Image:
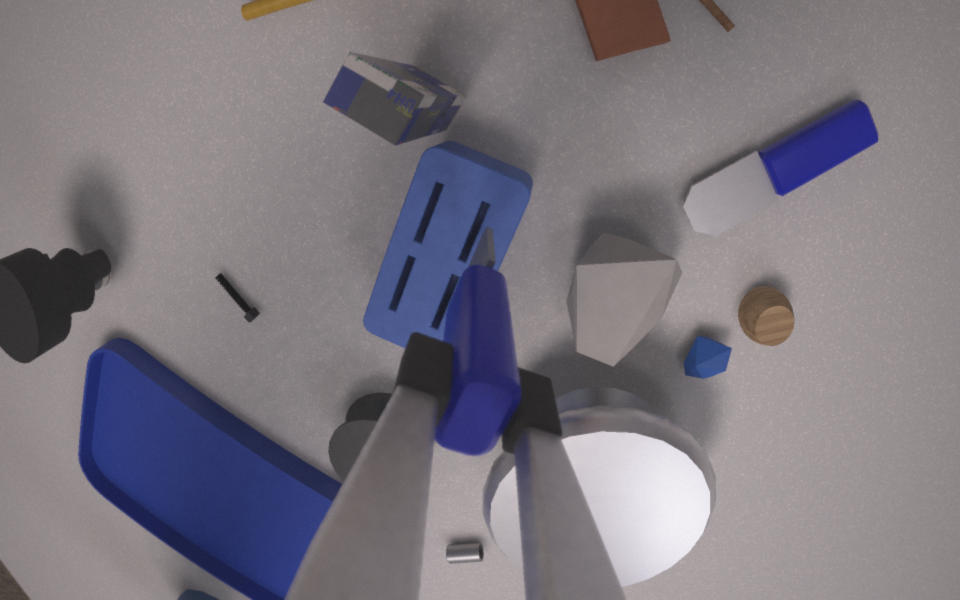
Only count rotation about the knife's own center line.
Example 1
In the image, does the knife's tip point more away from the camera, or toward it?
Away
